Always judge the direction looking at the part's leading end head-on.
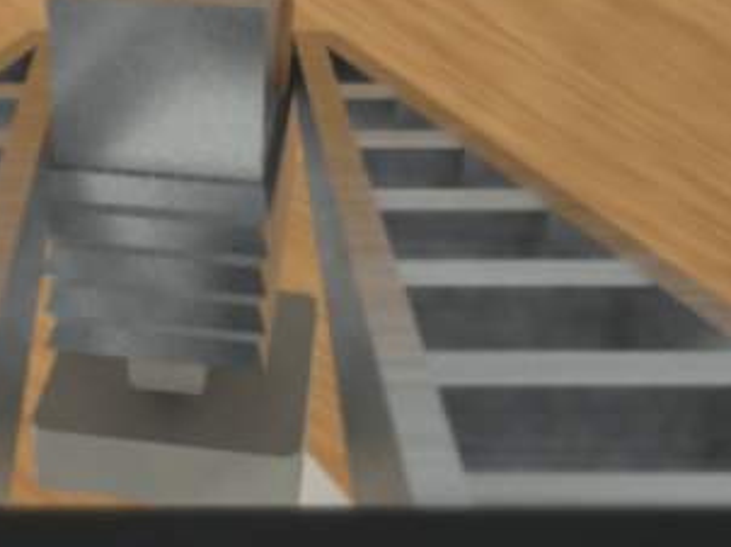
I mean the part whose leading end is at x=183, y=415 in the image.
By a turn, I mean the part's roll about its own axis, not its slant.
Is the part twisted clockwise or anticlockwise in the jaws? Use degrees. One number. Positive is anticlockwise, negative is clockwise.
+9
